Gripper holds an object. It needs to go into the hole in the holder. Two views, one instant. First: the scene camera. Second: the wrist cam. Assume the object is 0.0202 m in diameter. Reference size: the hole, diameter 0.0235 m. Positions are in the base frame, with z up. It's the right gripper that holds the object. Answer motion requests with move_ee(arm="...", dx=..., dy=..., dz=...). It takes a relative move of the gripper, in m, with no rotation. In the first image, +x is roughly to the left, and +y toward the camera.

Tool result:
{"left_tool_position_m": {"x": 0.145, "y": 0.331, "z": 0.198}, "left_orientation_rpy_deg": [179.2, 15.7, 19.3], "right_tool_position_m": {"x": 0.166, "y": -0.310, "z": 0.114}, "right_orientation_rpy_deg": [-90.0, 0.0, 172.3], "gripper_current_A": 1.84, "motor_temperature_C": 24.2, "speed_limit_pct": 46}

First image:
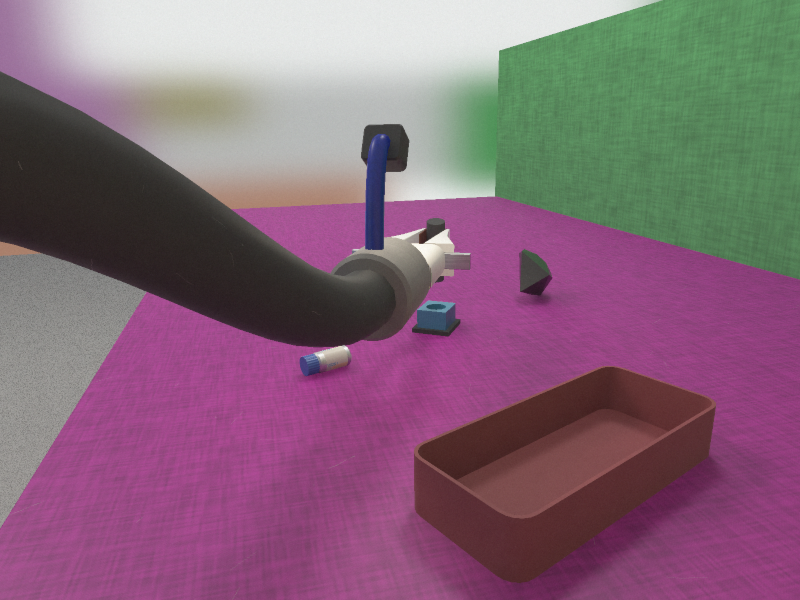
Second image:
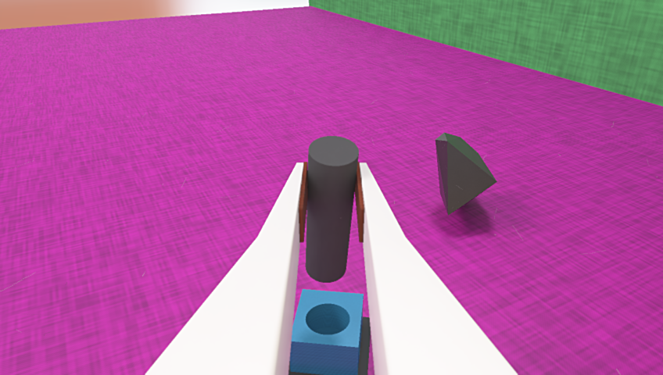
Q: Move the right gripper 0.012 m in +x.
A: move_ee(arm="right", dx=0.012, dy=0.000, dz=0.000)
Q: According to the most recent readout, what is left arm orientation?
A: [179.2, 15.7, 19.3]
